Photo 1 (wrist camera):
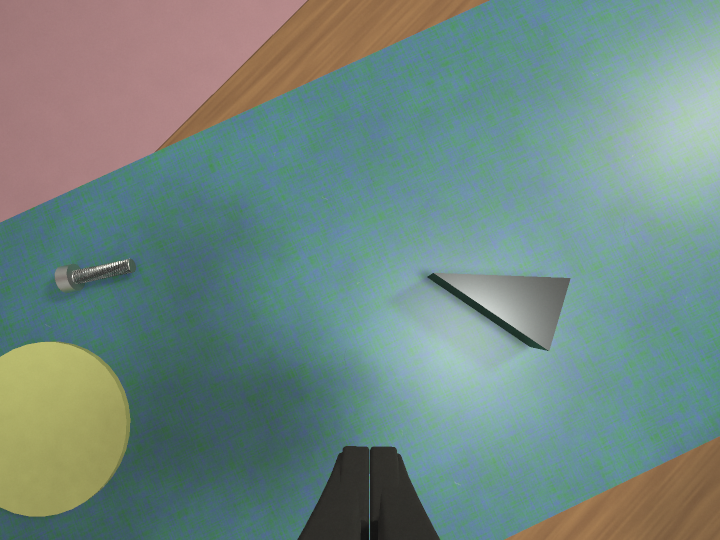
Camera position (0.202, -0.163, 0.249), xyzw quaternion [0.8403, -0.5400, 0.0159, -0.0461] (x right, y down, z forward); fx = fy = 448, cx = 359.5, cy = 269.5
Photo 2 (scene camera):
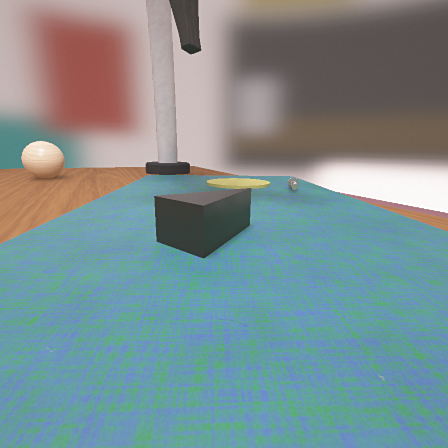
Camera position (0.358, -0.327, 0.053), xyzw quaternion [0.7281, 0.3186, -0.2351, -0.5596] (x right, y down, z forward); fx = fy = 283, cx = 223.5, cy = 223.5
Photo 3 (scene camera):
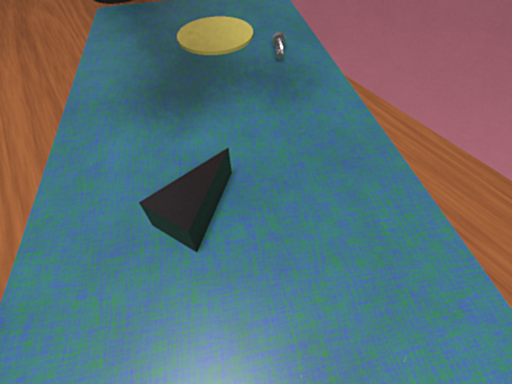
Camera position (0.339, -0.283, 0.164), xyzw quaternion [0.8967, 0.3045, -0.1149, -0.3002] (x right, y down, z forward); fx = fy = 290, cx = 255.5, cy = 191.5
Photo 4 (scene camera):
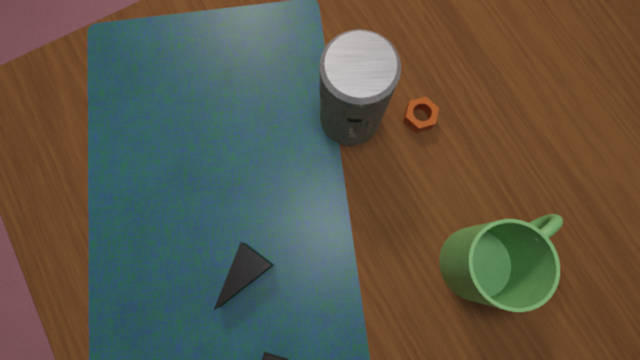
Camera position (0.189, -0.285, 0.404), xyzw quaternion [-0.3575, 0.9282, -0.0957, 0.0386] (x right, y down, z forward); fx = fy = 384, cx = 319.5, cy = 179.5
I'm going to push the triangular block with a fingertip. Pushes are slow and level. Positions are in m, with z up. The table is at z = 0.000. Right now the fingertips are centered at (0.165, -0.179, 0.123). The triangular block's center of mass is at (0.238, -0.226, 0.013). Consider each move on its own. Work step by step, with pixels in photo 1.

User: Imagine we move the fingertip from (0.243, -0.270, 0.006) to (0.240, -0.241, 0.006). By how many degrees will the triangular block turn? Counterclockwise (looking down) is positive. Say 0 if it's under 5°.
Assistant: Center of mass: (509, 301)
Path: (586, 326) to (532, 309)
Looking along the push, its line passes 0.001 m right of the center of mass.
That leaves almost no lever to turn it.
Answer: 0

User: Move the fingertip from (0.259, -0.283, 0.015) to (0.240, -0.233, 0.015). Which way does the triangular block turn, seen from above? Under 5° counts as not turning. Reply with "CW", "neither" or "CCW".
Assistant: Center of mass: (509, 301)
Path: (629, 310) to (523, 302)
The line of the push goes through the center of mass.
That leaves almost no lever to turn it.
Answer: neither

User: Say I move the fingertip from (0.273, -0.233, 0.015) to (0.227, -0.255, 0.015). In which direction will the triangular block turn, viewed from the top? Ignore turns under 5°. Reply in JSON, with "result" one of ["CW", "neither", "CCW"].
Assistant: Center of mass: (509, 301)
Path: (549, 244) to (555, 343)
Looking along the push, its line passes 0.022 m left of the center of mass.
Pushing on the left turns it clockwise.
Answer: {"result": "CW"}

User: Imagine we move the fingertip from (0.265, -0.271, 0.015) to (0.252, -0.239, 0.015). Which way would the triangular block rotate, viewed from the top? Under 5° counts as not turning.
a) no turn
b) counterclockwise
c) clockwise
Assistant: Center of mass: (509, 301)
Path: (612, 289) to (544, 287)
Looking along the push, its line passes 0.008 m right of the center of mass.
Pushing on the right turns it counterclockwise.
Answer: b
